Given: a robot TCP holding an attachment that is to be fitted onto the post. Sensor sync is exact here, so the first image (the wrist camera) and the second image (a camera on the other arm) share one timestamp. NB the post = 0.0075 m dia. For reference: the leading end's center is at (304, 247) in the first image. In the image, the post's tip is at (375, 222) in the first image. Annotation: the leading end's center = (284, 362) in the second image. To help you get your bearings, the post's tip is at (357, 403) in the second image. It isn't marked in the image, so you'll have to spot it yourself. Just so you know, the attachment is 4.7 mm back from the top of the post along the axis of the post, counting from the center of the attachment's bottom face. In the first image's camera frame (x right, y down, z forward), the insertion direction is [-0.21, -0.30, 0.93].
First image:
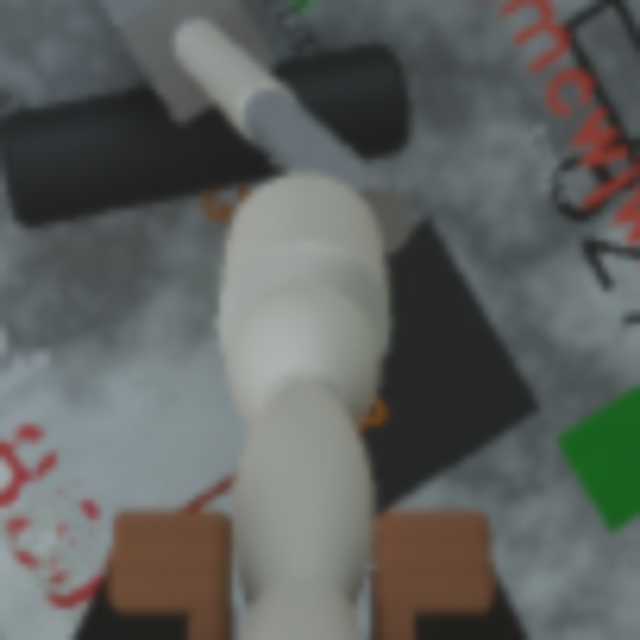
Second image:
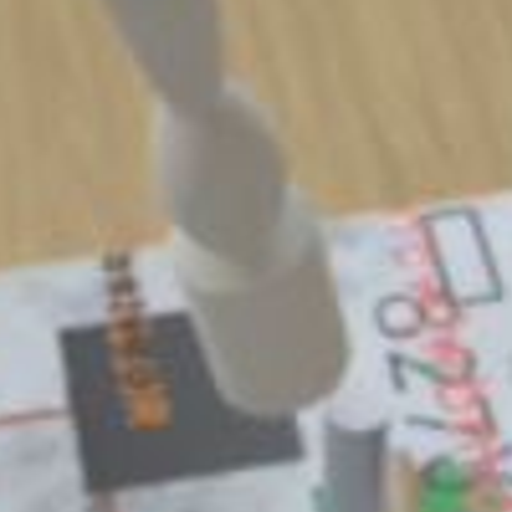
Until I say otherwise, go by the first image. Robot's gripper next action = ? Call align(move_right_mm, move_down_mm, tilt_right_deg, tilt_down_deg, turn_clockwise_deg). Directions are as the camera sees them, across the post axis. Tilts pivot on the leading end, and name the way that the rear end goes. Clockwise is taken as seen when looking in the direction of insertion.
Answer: align(8.2, -1.0, 11, -6, 0)

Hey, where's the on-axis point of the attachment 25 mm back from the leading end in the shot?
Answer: (304, 348)

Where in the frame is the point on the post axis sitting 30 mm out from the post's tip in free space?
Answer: (455, 301)

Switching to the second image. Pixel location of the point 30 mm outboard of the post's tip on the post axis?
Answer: (366, 192)

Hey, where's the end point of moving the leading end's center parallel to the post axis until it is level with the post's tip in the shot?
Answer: (284, 391)

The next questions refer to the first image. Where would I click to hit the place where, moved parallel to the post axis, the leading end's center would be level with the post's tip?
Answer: (296, 236)

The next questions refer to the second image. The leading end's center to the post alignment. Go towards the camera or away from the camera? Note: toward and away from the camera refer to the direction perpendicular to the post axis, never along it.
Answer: Towards

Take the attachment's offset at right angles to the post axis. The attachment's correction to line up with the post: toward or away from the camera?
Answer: Toward
